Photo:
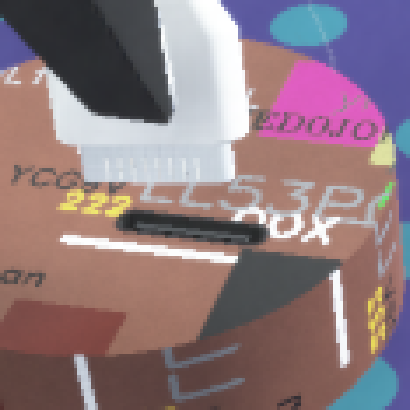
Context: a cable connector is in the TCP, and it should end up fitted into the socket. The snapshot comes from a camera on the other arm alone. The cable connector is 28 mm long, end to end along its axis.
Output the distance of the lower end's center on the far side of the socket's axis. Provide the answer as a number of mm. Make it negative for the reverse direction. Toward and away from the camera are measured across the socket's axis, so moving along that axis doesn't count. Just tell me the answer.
-6.1

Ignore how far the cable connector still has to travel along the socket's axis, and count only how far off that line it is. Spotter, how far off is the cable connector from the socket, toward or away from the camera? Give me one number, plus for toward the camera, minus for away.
+6.1 mm

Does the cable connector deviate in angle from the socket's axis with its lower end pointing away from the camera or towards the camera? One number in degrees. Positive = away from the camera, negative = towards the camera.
-17.2

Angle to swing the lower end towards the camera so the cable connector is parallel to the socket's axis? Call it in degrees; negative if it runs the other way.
-17.2

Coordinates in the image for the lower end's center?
(159, 178)

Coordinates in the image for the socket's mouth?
(191, 228)

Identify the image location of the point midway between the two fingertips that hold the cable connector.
(152, 64)

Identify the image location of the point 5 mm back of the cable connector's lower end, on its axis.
(154, 147)

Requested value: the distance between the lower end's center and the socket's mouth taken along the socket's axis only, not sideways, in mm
14.9 mm

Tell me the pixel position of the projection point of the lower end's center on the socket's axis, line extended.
(178, 151)

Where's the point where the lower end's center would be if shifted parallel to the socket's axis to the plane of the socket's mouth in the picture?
(173, 255)

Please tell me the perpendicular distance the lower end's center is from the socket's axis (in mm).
7.0 mm

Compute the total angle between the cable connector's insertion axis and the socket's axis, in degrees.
17.3 degrees
